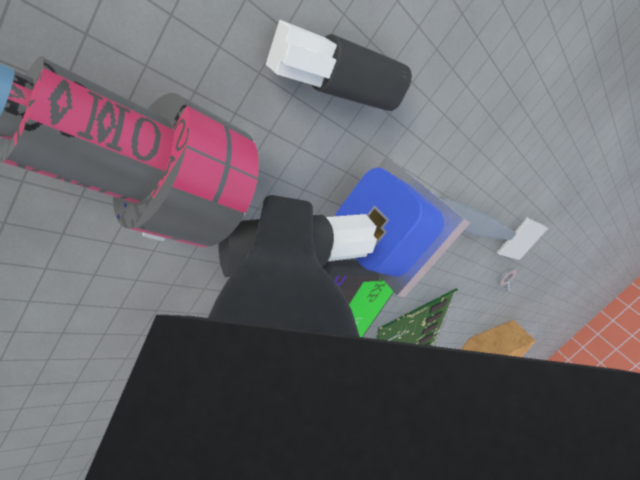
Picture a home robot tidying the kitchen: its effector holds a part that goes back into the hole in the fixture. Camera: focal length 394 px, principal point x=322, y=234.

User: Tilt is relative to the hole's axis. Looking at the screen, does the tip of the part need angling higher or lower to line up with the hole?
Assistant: Lower

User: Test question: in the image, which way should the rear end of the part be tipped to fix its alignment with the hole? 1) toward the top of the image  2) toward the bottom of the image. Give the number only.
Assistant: 1

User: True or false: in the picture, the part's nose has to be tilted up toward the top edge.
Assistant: False

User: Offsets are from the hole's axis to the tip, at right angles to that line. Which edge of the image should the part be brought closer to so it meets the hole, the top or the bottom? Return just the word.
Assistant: top

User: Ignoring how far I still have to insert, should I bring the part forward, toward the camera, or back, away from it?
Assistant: I should bring it back.

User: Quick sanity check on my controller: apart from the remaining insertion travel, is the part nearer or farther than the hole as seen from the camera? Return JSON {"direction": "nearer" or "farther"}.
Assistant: {"direction": "nearer"}

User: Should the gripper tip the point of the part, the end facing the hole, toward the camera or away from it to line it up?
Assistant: Away from it

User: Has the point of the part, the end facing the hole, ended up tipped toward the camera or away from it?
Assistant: Toward the camera

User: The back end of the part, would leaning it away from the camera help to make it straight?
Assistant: No
